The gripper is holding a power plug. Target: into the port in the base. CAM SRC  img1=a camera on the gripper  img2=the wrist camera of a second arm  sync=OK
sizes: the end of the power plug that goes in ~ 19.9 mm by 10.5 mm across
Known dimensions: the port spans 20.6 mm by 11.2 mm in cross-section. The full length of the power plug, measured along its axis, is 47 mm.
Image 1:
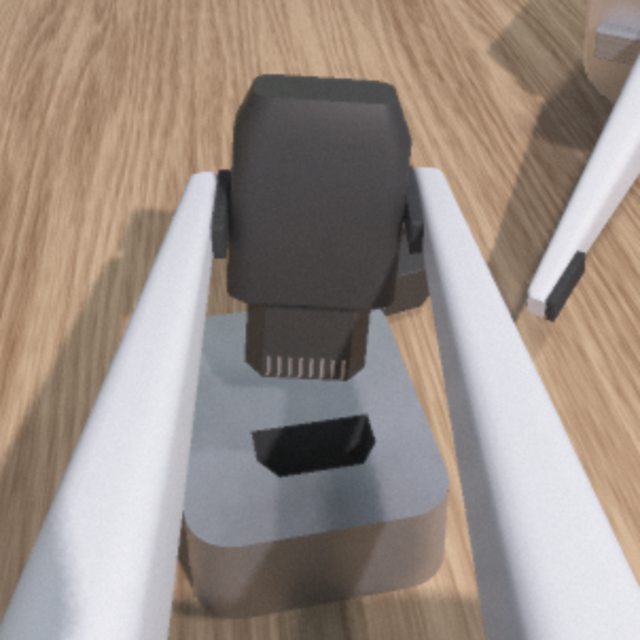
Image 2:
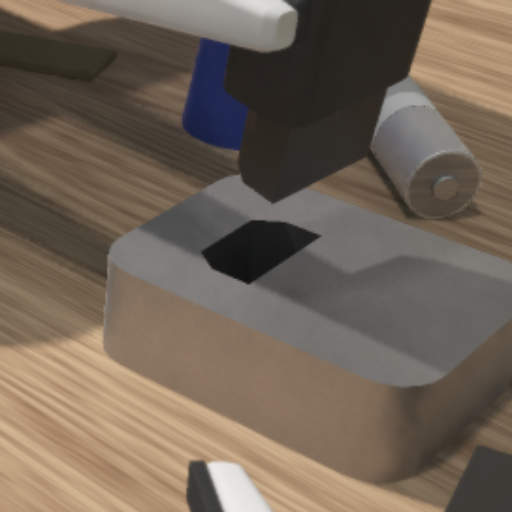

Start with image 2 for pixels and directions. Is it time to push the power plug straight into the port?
Not yet. Swing the power plug's top 3.7° left and 9.7° away from the camera, pivoting on its tip. Roll it 10.1° counterclockwise, as seen from its top. Move the power plug 3.8 mm left and 1.2 mm away from the camera. Then slide it straight in.

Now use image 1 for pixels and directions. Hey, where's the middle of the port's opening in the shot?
(315, 445)

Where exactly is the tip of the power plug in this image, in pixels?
(304, 362)

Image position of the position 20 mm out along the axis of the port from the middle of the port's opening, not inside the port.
(313, 355)

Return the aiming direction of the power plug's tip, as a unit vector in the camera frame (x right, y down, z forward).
[-0.07, 0.93, 0.35]

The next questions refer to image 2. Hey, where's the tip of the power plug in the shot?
(295, 163)

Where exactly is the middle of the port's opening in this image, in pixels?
(256, 247)

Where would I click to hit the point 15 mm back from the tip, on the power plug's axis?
(317, 75)

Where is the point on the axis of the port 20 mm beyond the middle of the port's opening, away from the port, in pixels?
(274, 129)

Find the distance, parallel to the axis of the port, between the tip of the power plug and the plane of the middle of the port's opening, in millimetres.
15.4 mm

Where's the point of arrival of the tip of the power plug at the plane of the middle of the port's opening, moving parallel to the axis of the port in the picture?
(279, 253)

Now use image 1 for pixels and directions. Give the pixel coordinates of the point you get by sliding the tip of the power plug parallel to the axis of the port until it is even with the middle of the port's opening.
(306, 430)

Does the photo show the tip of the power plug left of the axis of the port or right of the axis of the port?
Left
